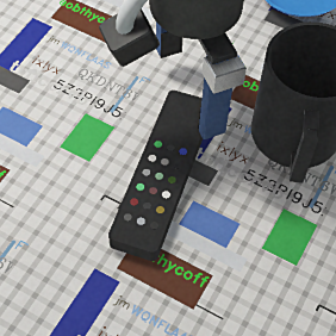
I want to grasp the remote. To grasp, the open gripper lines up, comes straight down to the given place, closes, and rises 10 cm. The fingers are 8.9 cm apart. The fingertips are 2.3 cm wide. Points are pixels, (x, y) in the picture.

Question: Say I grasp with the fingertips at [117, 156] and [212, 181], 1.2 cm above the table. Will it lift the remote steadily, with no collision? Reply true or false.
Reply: true
